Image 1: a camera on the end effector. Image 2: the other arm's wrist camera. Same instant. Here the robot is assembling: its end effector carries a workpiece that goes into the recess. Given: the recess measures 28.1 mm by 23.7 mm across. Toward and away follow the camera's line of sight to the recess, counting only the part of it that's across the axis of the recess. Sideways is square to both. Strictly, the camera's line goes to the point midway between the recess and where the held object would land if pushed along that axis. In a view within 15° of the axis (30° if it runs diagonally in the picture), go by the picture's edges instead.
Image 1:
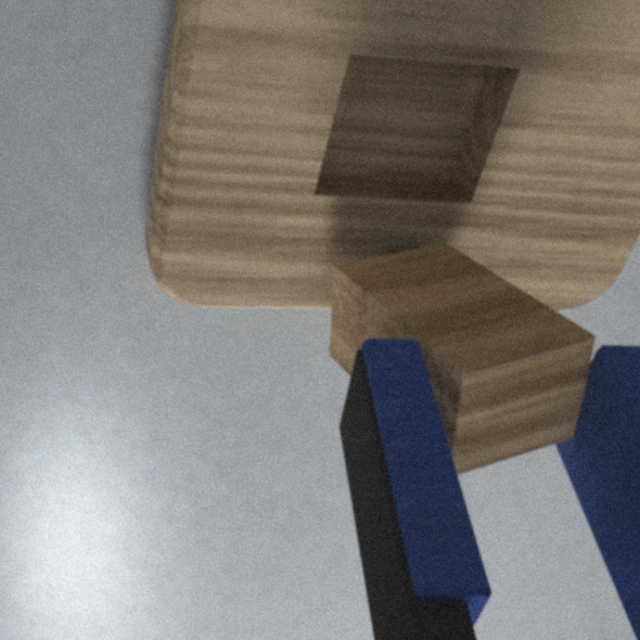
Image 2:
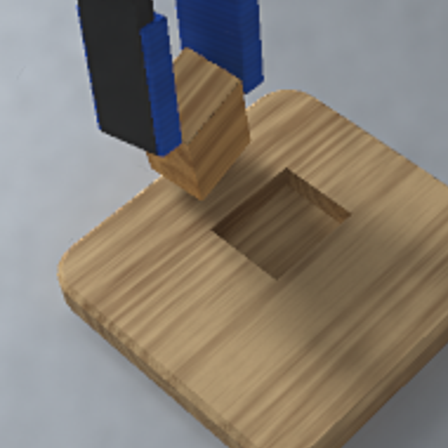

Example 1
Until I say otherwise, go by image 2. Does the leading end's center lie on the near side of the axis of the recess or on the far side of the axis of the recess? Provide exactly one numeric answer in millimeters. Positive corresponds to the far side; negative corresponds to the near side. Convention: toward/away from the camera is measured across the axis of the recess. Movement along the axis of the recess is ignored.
21.1
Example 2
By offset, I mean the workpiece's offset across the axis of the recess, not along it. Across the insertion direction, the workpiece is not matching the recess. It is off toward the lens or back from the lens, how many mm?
Back from the lens, 21.1 mm.
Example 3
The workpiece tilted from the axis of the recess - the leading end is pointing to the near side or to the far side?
Far side
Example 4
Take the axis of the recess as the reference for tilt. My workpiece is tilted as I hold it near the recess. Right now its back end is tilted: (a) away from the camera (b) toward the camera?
b
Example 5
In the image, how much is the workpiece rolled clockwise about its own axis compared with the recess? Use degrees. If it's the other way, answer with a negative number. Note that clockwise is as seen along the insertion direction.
-8
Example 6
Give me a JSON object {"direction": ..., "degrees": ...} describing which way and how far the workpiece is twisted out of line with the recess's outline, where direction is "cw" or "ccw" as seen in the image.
{"direction": "ccw", "degrees": 8}
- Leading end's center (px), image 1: (386, 298)
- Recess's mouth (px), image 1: (414, 133)
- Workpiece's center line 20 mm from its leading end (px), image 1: (464, 360)
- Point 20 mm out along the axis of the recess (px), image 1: (477, 195)
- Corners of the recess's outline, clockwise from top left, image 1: (349, 54), (520, 68), (471, 201), (313, 195)
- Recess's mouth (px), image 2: (281, 221)
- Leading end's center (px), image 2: (201, 155)
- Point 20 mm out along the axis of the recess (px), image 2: (277, 172)
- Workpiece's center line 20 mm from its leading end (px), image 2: (192, 118)
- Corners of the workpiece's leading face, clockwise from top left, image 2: (200, 110), (251, 141), (202, 202), (151, 169)
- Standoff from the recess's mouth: 5.3 mm
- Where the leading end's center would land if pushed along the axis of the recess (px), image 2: (203, 168)
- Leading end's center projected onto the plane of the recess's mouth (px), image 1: (374, 279)
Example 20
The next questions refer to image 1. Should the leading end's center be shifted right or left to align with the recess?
Right
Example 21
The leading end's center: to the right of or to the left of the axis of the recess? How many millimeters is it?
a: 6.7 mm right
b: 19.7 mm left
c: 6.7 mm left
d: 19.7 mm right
b
